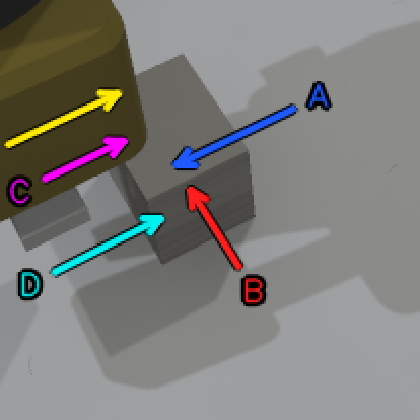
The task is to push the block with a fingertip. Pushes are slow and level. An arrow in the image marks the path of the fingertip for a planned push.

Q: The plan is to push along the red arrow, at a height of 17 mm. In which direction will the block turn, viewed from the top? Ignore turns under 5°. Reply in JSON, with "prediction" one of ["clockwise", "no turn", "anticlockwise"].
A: {"prediction": "no turn"}
